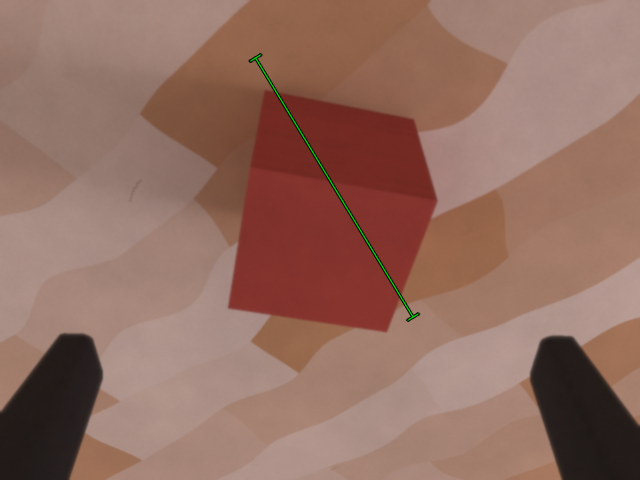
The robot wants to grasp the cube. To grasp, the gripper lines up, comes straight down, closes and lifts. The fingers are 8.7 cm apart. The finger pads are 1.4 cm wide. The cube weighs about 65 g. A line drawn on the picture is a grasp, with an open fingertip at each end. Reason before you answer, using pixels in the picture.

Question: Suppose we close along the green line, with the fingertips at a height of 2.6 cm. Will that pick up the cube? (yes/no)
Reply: Open fingertips: (255, 57) and (413, 317)
Way in: clear.
The fingers overlap it by 1.6 cm from their tips.
Width at the pads: 5.6 cm
Once gripped, the pads press on it about 15° from head-on.
Weight: about 65 g
Center of mass: (325, 209), 0.7 cm horizontally from the middle of where it's gripped
The pads can hold that.
Answer: yes
